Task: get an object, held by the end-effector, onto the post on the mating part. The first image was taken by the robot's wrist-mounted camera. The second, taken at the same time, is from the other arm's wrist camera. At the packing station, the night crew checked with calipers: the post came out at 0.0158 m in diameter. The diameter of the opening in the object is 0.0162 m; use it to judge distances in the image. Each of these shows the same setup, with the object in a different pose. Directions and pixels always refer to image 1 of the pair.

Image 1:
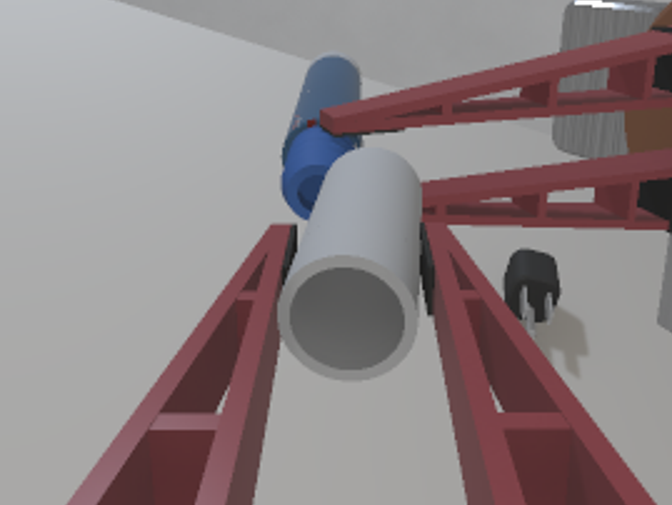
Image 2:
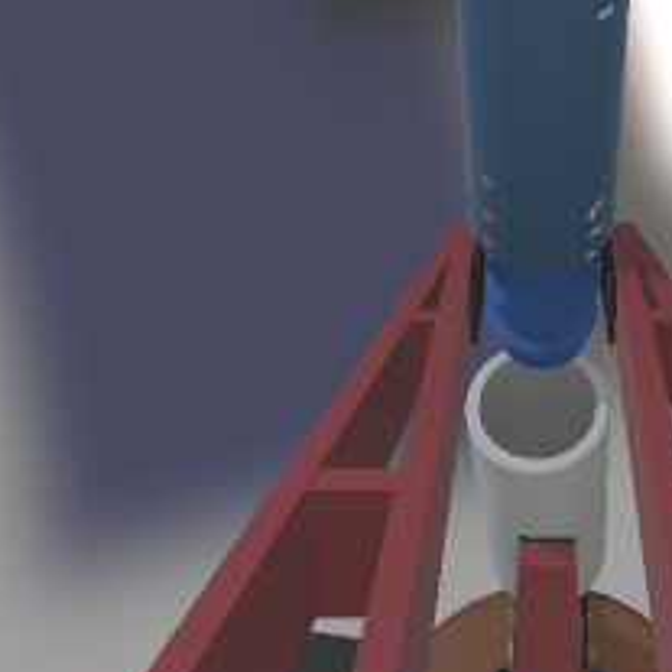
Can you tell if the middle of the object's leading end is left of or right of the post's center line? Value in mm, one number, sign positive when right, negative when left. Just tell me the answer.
10.9
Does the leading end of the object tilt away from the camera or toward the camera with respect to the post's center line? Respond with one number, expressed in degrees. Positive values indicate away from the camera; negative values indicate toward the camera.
-2
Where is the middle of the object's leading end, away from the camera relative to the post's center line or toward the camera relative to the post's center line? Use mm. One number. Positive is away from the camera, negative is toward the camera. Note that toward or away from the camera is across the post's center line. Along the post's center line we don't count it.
-0.9
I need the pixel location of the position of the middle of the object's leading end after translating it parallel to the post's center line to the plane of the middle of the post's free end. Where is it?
(372, 191)
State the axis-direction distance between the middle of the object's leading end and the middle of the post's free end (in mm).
1.1 mm

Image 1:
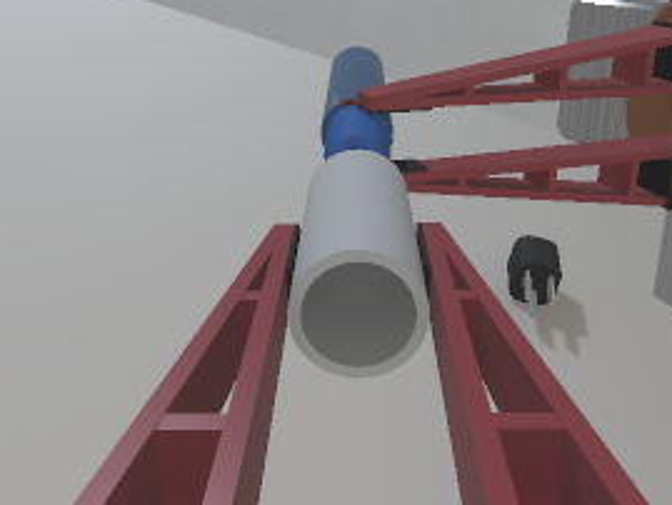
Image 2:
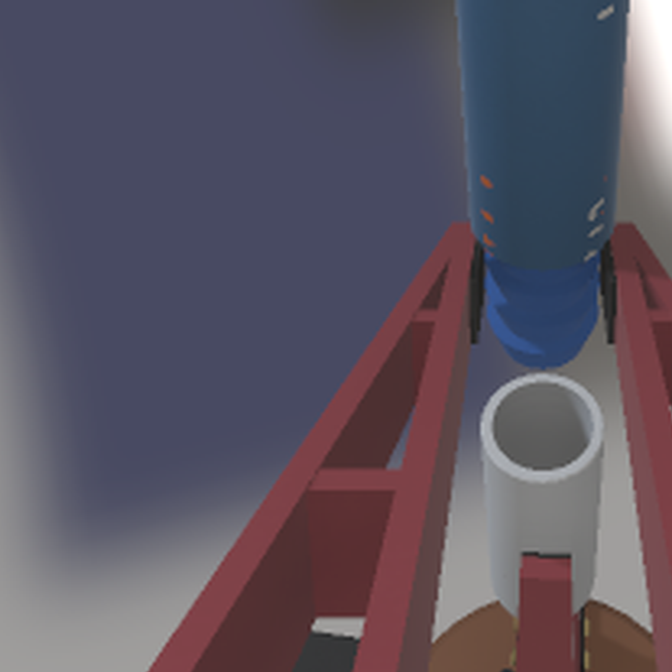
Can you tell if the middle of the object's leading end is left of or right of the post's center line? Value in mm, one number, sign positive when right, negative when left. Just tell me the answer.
0.0
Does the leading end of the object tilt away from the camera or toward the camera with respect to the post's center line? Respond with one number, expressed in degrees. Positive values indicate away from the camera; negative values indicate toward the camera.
0
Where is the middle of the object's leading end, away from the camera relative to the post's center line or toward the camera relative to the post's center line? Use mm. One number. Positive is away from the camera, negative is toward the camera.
0.0
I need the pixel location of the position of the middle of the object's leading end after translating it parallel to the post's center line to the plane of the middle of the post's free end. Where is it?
(357, 162)
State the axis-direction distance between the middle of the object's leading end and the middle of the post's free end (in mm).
22.8 mm

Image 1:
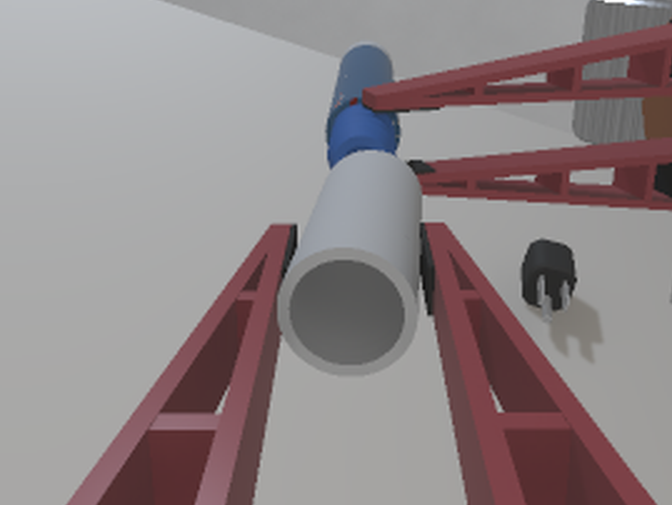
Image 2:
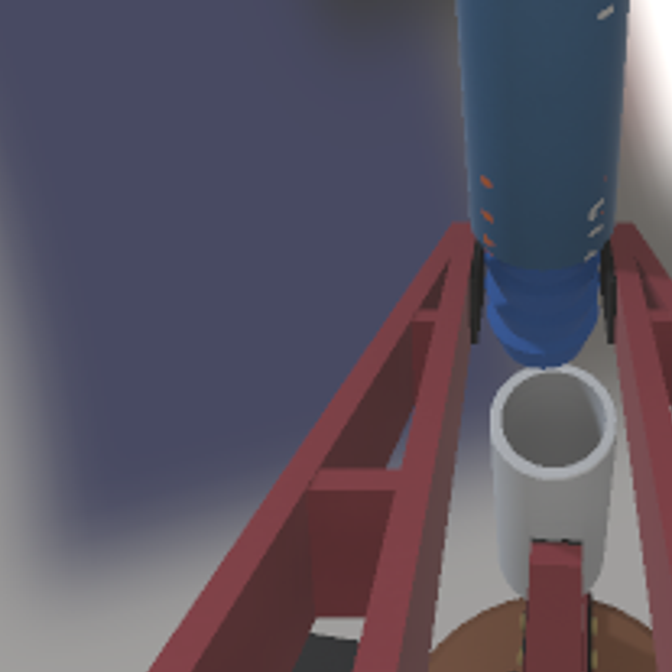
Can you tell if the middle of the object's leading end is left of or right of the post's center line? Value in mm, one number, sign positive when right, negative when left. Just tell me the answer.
2.5
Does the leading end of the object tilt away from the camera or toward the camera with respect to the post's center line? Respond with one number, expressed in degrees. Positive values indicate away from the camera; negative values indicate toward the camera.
0
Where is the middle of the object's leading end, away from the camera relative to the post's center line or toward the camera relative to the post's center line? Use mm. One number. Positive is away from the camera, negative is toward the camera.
1.7
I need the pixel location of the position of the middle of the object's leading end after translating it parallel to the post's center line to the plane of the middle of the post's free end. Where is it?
(372, 170)
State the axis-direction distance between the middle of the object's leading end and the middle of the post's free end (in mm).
17.2 mm

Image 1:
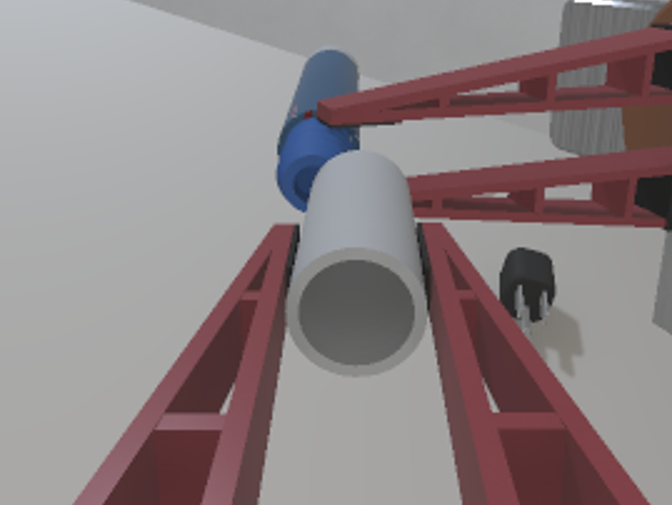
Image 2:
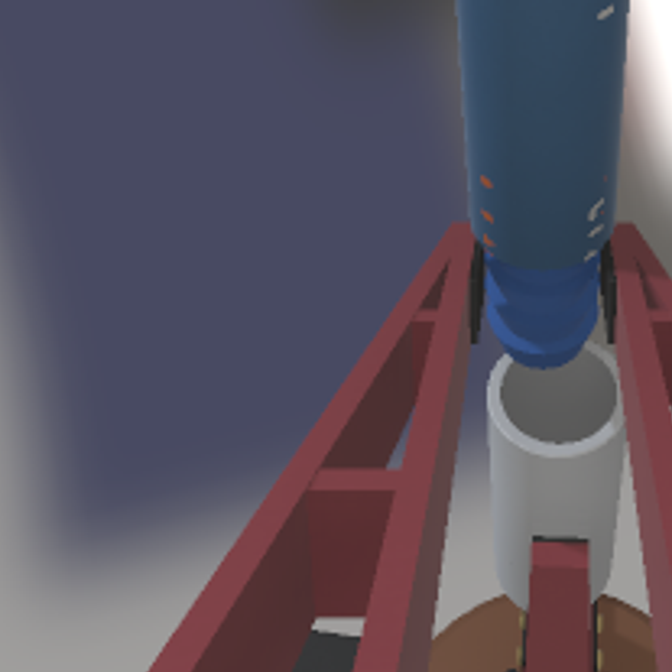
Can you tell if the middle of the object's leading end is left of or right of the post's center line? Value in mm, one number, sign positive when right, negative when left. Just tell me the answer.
9.6
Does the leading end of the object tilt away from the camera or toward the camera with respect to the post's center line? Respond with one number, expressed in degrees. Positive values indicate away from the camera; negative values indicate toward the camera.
1
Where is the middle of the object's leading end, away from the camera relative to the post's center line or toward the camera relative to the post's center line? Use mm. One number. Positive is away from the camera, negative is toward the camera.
1.9
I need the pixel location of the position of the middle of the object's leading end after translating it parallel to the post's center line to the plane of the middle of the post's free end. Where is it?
(360, 196)
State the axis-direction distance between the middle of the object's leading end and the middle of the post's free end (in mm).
0.3 mm
